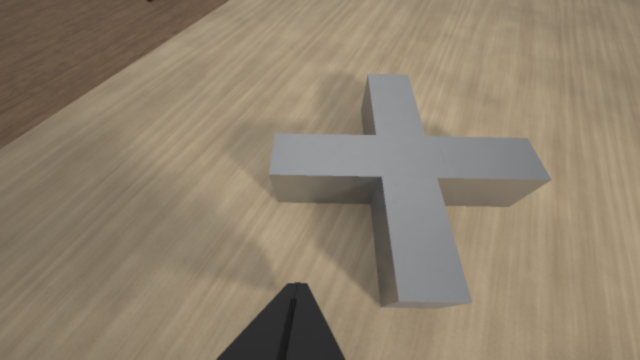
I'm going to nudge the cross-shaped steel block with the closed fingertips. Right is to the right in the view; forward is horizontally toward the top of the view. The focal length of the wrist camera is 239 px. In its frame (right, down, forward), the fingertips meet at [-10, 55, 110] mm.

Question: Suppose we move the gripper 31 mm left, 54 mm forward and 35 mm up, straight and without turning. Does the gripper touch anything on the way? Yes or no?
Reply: No

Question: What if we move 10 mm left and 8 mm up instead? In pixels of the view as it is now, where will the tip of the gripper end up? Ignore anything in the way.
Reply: [272, 297]
